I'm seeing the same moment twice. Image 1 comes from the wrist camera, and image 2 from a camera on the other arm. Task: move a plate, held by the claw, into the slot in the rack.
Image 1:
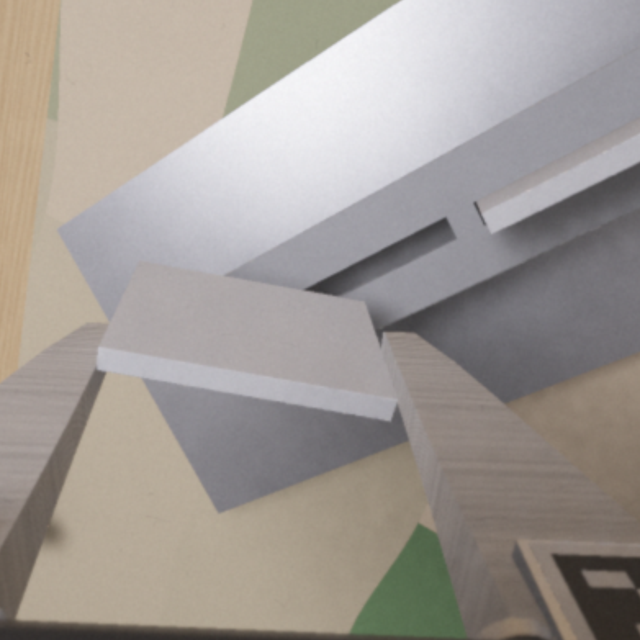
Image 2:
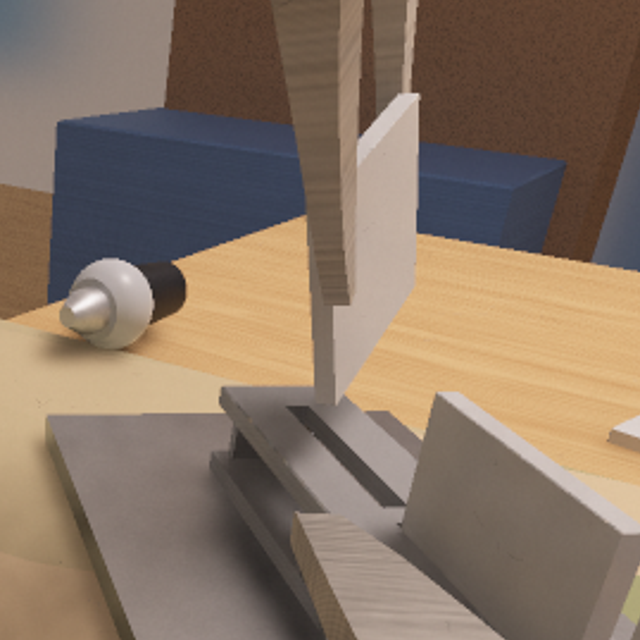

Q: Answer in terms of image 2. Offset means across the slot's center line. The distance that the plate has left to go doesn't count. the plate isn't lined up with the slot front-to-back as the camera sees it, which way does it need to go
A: forward, toward the camera

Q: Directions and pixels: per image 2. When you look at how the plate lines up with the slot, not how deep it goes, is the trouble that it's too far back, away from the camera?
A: Yes

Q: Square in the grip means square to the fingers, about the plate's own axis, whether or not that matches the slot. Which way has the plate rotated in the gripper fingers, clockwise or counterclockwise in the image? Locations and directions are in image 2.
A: Clockwise

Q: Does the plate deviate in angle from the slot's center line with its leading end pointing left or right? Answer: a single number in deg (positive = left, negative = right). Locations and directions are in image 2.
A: -11

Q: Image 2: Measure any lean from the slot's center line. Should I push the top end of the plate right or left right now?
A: Right

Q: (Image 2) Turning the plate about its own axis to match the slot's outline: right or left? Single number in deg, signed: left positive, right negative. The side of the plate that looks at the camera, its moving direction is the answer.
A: -42

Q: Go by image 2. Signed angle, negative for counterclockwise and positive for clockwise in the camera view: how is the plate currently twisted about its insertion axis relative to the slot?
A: 42°

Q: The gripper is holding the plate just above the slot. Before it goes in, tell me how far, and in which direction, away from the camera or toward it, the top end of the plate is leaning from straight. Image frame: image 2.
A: 15 degrees, toward the camera

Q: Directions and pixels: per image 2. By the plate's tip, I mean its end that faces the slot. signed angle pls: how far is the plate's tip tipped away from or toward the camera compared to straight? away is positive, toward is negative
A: +15°
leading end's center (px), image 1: (251,289)
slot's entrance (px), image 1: (348,279)
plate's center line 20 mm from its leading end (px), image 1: (249,330)
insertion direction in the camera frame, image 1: [0.29, -0.29, 0.91]
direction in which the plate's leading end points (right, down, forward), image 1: [0.03, -0.47, 0.88]
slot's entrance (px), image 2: (340,451)
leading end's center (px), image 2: (368,341)
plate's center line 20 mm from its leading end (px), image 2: (367,249)
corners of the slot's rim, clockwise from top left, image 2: (284,405), (308,405), (409,507), (381,508)
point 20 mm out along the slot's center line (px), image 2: (362,353)
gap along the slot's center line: 17.2 mm
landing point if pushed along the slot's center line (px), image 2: (351,421)
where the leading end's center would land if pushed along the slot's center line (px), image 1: (271,276)
